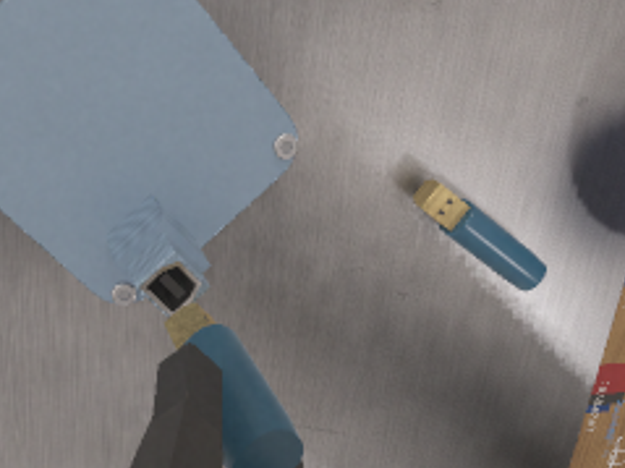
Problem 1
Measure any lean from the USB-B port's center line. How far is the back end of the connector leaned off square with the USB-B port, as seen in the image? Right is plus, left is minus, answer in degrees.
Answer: 3°

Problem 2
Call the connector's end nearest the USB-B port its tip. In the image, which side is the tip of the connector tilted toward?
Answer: Left

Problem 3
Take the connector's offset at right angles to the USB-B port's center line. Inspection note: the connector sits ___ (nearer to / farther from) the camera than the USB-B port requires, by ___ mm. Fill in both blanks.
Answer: Farther from, 3 mm

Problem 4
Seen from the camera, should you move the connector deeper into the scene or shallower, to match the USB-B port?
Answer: Shallower

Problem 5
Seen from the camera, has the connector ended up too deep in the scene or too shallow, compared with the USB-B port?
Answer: Too deep

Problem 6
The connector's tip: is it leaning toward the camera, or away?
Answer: toward

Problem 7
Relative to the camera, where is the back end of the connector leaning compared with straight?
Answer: Away from the camera

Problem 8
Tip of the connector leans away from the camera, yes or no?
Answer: No
